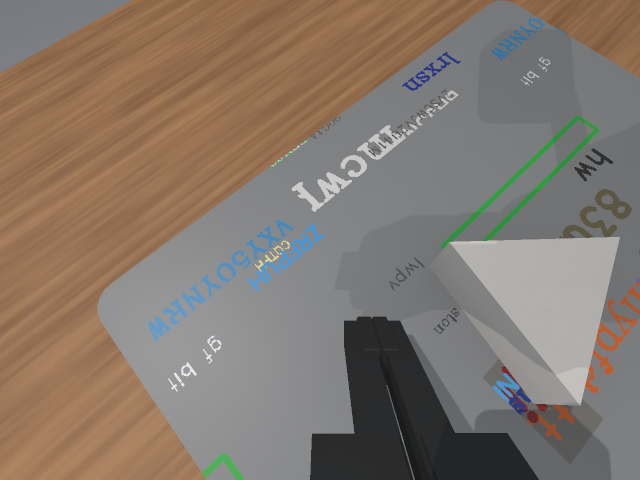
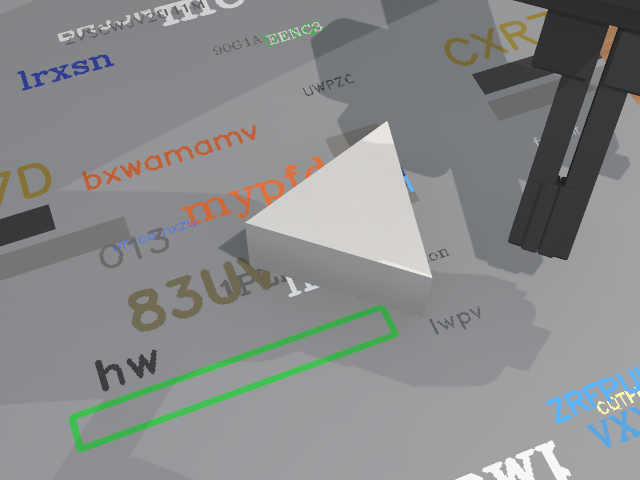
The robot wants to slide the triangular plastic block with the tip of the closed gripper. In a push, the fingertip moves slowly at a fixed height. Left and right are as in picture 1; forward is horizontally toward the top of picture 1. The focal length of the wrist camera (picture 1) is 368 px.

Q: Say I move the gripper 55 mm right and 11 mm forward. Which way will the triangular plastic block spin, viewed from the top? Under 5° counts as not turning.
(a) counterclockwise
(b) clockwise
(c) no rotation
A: c
